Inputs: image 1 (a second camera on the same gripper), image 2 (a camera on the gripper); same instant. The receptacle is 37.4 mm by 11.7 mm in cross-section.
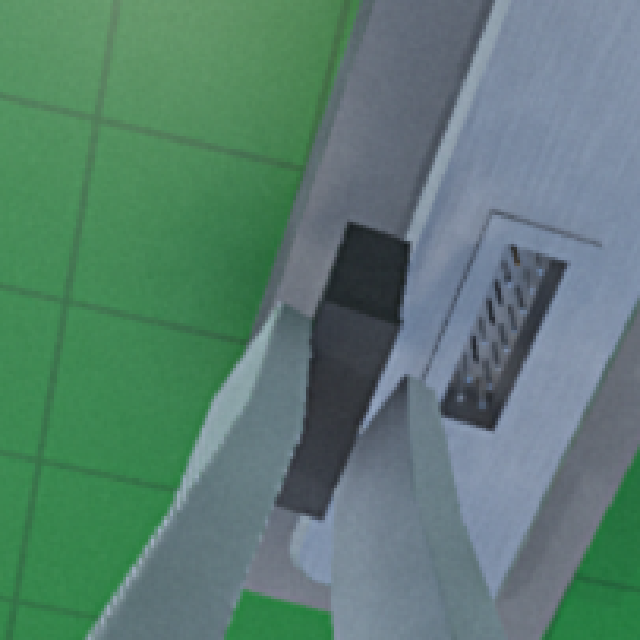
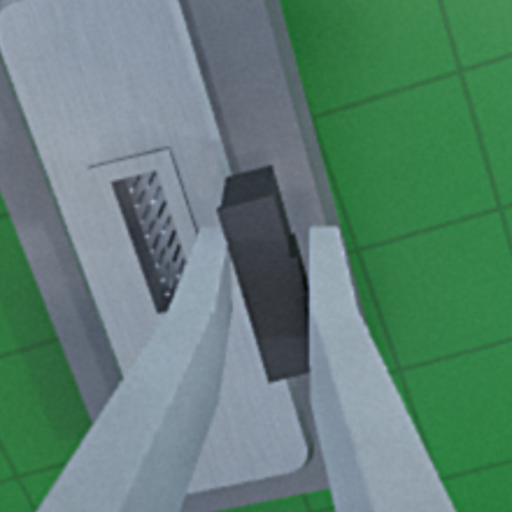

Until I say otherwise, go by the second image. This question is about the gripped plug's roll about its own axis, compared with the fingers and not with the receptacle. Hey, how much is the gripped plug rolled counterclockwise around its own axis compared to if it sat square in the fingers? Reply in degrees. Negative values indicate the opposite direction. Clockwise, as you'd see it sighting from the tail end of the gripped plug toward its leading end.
14.9

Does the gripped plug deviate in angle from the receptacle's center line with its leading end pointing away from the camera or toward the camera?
Away

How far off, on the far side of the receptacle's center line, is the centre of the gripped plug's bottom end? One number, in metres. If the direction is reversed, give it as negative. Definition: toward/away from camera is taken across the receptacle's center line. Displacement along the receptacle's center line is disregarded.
-0.013

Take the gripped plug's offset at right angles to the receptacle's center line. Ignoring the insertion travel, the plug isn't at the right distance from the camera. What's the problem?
It's too close to the camera.
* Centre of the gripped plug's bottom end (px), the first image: (346, 320)
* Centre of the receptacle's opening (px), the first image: (500, 341)
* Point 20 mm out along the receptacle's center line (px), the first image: (512, 406)
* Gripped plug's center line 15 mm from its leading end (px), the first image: (333, 374)
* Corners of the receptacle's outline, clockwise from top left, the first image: (507, 243), (569, 262), (494, 432), (435, 415)
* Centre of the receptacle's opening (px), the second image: (156, 244)
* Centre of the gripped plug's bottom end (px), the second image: (270, 244)
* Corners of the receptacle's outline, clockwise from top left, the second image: (110, 181), (156, 170), (201, 304), (157, 314)
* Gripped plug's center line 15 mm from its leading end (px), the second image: (270, 270)
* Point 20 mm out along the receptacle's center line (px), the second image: (139, 286)
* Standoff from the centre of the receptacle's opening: 0.011 m
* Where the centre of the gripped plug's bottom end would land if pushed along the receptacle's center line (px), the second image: (273, 223)
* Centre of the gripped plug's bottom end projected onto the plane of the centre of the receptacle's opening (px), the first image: (348, 287)
